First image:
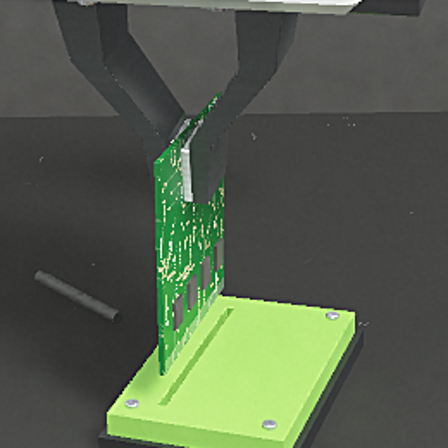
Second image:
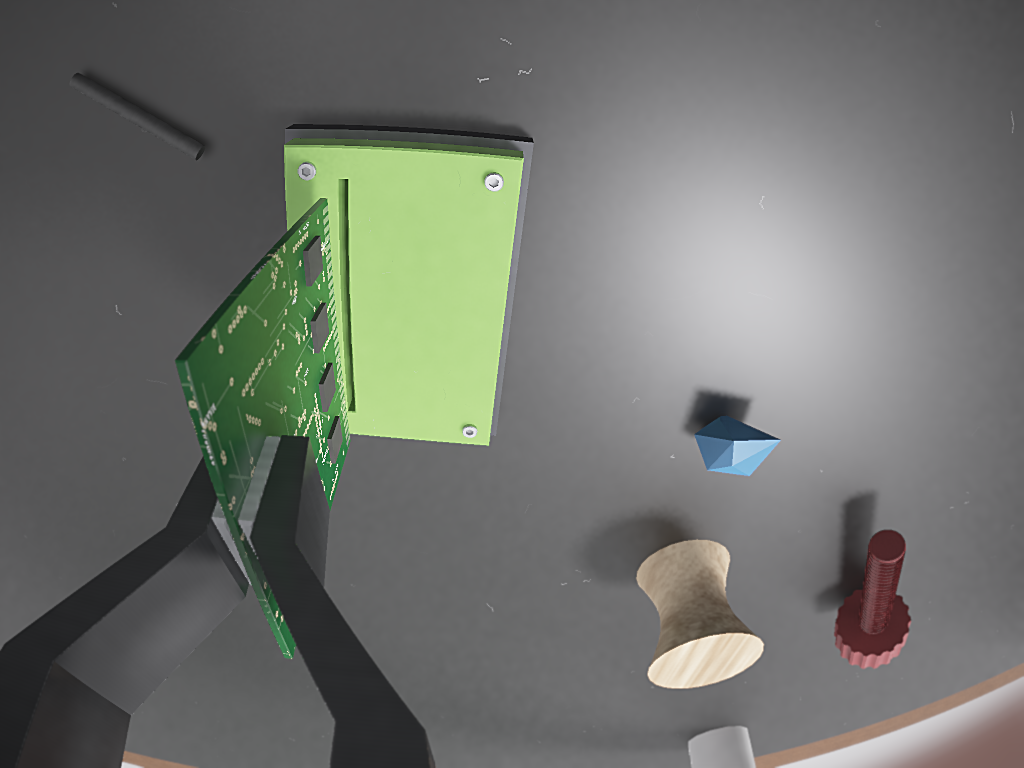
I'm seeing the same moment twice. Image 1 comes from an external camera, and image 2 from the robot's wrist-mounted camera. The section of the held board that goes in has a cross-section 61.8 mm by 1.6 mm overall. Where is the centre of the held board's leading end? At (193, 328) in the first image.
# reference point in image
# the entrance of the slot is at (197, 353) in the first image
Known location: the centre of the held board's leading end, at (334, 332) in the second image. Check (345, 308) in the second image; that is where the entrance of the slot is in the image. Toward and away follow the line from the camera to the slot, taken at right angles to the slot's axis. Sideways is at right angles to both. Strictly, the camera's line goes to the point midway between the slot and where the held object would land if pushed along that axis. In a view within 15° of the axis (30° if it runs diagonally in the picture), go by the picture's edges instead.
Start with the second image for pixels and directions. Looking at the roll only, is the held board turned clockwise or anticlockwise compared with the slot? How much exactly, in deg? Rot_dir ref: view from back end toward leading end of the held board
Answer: 3 degrees anticlockwise
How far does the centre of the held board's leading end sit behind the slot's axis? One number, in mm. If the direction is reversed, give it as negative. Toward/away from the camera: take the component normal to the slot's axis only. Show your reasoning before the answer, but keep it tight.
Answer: The second image: leading end at (334, 332), slot at (345, 308)
The first image: leading end at (193, 328), slot at (197, 353)
Let g be the gap along the axis, d the offset away from the second image's camera, and s the offset to the right in the second image
s ≈ 0.1 mm
In the second image it looks 5.9 mm out along the axis: 0.53 g + 0.85 d = 5.9
In the first image it looks 7.2 mm out along the axis: 0.88 g - 0.34 d - 0.33 s = 7.2
Solving: g = 8.8 mm, d = 1.5 mm
Final answer: 1.5
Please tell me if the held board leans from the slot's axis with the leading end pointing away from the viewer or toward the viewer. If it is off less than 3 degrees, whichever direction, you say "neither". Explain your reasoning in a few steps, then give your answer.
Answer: Leading end at (334, 332)
50 mm back along its center line: (265, 489)
If it were straight, that would be at (264, 497)
The difference has a component of 7.5 px toward the viewer
At about 3.92 px/mm, that's 7.5 / 3.92 = 1.9 mm
Its back end leans asin(1.9 / 50) = 2° that way, so its leading end points away from the viewer
Final answer: neither
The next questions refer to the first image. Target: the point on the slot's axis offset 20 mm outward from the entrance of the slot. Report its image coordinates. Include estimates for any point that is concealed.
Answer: (195, 292)
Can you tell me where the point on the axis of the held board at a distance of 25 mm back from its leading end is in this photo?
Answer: (192, 249)
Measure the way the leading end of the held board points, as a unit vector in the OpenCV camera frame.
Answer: [0.04, 0.93, 0.36]
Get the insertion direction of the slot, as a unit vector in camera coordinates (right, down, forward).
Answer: [0.06, 0.92, 0.39]
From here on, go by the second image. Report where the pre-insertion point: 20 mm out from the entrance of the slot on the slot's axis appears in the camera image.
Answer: (323, 354)
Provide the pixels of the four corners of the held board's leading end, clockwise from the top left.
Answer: (320, 202), (328, 202), (350, 437), (344, 436)
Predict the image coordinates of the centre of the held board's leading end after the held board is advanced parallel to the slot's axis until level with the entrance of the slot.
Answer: (343, 313)
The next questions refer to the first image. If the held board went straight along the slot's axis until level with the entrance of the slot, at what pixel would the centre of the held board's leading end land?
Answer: (194, 355)
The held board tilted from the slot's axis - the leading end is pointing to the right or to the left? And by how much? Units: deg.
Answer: 1 degree left
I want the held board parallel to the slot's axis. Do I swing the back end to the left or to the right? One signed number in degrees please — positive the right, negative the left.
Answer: -1
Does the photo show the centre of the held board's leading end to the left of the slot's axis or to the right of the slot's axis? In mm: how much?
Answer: 1.0 mm left
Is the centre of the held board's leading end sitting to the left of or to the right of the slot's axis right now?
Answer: left
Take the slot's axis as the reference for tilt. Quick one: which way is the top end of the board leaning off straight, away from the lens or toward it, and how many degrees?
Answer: Away from the lens, 2°
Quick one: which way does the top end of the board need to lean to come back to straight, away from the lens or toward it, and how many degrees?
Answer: Toward the lens, 2°
